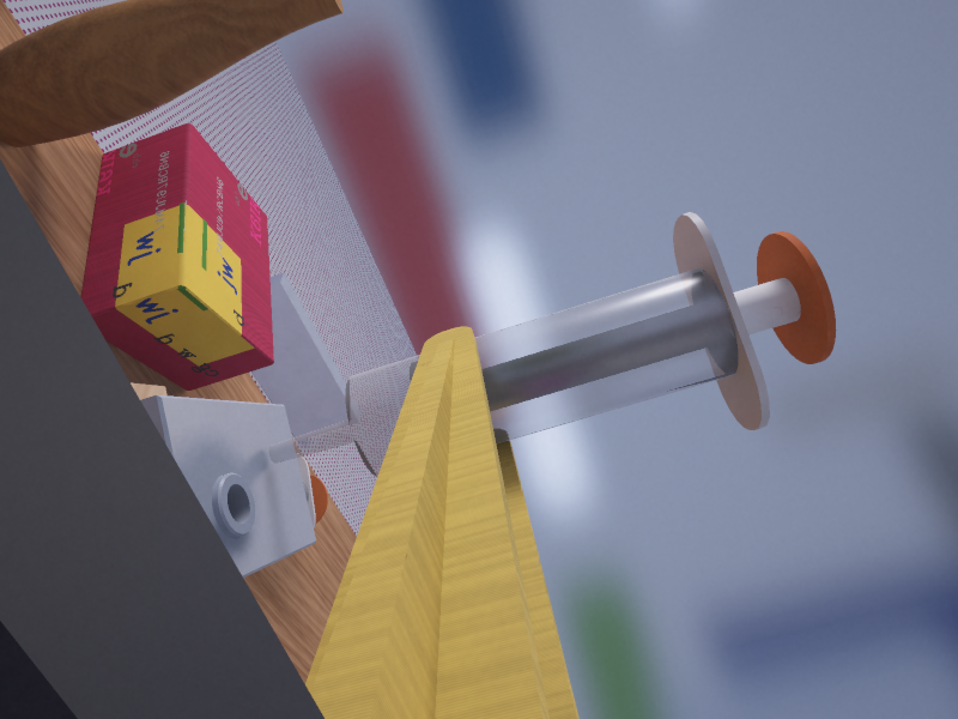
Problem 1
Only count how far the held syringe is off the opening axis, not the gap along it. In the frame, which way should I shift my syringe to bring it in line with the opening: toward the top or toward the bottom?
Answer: bottom
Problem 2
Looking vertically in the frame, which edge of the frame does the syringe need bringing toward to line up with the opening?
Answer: The bottom edge
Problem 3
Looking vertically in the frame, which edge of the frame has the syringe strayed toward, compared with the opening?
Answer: The top edge
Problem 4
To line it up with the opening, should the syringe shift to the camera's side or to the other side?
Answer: the camera's side
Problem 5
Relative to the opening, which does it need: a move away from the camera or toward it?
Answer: toward
